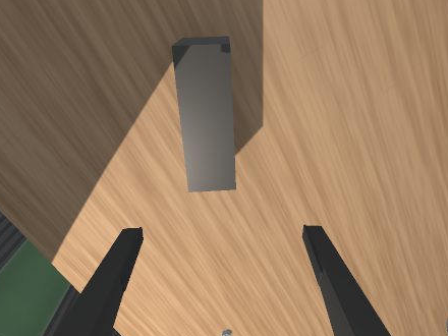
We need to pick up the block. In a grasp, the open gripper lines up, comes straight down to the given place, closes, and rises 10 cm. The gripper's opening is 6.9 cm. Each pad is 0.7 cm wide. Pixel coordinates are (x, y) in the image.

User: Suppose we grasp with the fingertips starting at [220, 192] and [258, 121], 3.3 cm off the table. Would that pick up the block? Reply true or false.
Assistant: false
